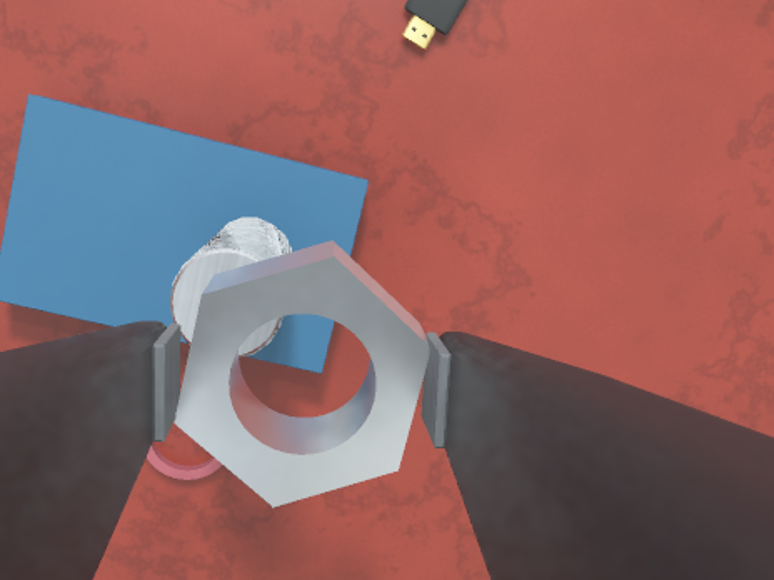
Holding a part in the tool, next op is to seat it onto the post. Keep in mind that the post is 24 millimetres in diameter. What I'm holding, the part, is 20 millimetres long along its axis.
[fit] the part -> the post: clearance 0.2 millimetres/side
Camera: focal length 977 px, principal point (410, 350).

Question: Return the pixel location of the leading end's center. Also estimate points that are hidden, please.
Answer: (304, 355)

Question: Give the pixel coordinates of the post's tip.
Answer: (226, 305)

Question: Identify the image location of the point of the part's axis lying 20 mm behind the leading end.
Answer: (303, 384)

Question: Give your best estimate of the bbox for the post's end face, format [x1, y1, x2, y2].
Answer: [173, 252, 279, 356]

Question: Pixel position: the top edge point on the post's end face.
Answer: (224, 252)

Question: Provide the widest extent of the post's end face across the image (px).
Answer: 107 px

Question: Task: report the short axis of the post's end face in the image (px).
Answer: 103 px

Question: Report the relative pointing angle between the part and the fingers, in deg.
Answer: 3°

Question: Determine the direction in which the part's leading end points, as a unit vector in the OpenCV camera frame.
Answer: [-0.09, -0.24, 0.97]

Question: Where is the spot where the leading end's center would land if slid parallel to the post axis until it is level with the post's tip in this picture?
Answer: (305, 331)

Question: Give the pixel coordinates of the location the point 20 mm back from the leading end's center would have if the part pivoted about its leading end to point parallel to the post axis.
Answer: (303, 381)

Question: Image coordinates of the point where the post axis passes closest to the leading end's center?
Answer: (215, 325)

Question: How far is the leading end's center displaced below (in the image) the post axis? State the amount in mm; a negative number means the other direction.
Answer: 6

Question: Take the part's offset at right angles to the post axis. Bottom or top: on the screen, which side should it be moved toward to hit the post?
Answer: top

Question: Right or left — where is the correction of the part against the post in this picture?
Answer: Left
